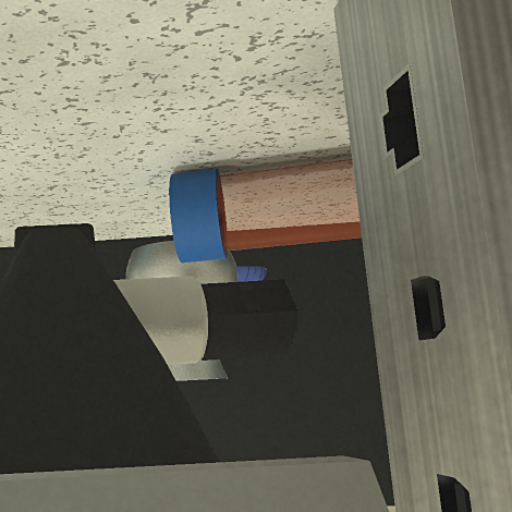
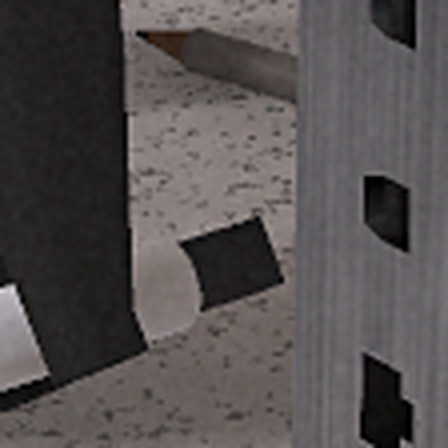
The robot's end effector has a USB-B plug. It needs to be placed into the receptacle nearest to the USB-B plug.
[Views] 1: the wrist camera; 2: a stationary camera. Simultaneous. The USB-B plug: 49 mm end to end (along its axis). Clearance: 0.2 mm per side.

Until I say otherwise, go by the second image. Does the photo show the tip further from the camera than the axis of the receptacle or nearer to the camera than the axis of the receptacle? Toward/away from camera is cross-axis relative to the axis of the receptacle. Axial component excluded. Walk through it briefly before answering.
The second image: tip at [257, 256], receptacle at [386, 210]
The first image: tip at [286, 313], receptacle at [428, 306]
Let g be the gap along the axis, d the offset away from the second image's camera, and s the offset downward in the second image
s ≈ -0.6 mm
In the second image it looks 15.6 mm out along the axis: 0.78 g + 0.62 d = 15.6
In the first image it looks 16.9 mm out along the axis: 0.9 g - 0.34 d + 0.28 s = 16.9
Solving: g = 19.3 mm, d = 0.9 mm
So: Further

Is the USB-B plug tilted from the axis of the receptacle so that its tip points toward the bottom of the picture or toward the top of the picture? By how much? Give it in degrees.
3° down

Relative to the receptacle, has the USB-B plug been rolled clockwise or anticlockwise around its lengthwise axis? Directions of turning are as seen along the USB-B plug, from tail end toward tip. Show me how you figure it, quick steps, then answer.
Across its tip, its midline runs from [245, 223] to [270, 289]
Matched to the receptacle, that would run from [258, 224] to [257, 287]
So it's rolled about 36° anticlockwise
So: Anticlockwise

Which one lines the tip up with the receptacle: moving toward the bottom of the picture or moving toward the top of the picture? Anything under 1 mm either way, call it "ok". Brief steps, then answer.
Tip at [257, 256], receptacle at [386, 210]
Gap along the axis ≈ 19.4 mm
Pushed straight in, it lands at [381, 207]
Its miss has a component of 4.9 px toward the top of the picture
Scale that way ≈ 8.57 px/mm
Offset = 4.9 / 8.57 = 0.6 mm
So: ok
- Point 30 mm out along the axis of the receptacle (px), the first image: [205, 318]
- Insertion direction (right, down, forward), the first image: [1.00, -0.05, 0.02]
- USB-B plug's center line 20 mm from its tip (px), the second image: [114, 302]
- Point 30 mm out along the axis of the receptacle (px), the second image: [191, 287]
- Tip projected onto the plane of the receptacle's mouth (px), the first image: [431, 306]

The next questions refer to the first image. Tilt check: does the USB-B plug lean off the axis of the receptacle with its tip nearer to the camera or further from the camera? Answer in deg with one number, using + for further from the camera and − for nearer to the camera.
4

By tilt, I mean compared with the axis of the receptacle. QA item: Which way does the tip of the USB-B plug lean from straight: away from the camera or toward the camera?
The tip leans 4° away from the camera.

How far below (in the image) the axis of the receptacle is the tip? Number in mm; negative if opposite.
0.0

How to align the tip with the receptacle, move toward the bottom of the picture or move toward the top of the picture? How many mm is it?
0.0 mm
